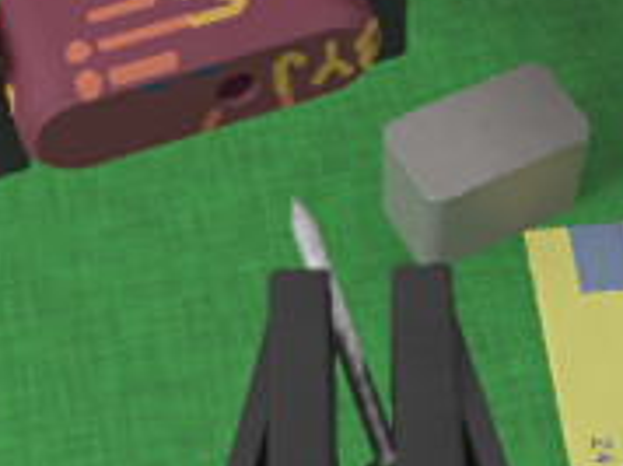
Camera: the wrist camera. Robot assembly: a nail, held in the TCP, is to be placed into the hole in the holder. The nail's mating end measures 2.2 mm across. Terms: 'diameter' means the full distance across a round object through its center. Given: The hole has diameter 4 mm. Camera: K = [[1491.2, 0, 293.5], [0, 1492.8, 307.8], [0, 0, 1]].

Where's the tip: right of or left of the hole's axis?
right

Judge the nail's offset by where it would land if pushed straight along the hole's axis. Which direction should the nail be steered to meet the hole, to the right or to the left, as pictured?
It should be steered to the left.

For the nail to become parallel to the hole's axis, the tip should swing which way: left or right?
left

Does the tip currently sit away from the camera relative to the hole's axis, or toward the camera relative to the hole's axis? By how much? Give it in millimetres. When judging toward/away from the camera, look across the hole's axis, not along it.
1.6 mm toward

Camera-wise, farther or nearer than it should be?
Nearer

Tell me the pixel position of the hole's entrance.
(237, 89)

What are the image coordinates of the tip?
(293, 198)

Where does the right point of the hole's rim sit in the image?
(255, 82)

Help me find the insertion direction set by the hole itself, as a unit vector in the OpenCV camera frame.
[-0.32, -0.82, 0.47]

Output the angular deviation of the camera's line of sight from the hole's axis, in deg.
53

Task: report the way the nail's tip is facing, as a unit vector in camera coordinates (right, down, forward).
[-0.29, -0.83, 0.48]

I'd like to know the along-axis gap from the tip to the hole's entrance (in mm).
15.5

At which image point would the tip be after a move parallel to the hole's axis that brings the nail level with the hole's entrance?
(244, 76)

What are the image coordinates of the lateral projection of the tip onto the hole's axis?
(286, 211)
